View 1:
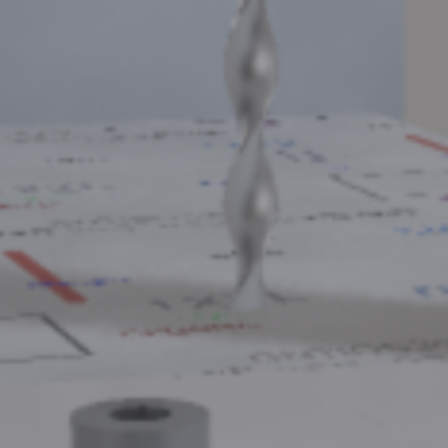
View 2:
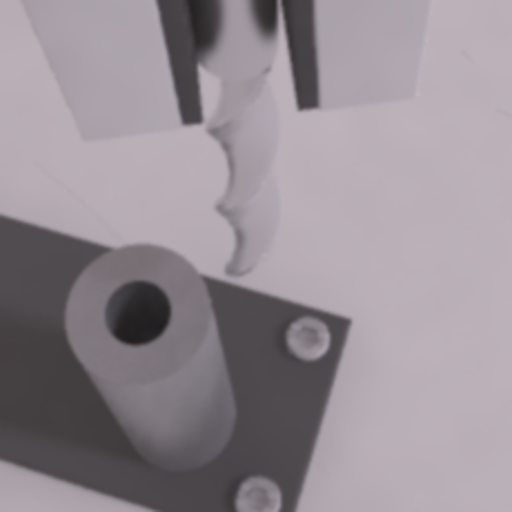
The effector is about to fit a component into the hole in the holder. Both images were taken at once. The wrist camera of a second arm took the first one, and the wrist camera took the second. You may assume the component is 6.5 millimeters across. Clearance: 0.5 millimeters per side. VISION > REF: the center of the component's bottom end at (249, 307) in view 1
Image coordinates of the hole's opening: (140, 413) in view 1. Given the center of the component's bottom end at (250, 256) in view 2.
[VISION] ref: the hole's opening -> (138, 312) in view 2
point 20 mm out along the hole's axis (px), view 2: (112, 252)
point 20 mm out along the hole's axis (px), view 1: (136, 248)
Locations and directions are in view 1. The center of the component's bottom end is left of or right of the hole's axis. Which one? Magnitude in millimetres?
right, 13 mm
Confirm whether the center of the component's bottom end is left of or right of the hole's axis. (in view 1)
right
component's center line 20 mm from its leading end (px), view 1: (250, 140)
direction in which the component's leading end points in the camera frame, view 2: [0.00, 0.51, 0.86]
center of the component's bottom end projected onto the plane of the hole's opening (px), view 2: (255, 292)
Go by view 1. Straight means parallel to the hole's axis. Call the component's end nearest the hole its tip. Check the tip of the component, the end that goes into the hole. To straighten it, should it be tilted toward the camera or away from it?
Away from it
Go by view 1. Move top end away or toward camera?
toward
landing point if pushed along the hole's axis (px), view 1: (251, 406)
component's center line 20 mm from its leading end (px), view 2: (244, 172)
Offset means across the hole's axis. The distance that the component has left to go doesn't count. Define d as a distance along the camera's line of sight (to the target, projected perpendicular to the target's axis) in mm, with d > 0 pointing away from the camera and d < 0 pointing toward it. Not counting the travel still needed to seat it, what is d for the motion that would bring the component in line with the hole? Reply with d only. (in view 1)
-3
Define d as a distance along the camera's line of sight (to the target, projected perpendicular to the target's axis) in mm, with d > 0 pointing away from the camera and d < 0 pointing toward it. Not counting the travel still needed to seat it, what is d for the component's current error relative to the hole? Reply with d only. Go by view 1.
3
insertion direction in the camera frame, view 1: [-0.03, 0.97, 0.23]
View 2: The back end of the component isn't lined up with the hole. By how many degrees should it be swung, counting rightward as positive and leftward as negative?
-2°
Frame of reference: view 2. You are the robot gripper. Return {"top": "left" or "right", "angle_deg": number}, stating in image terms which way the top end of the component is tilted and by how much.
{"top": "right", "angle_deg": 2}
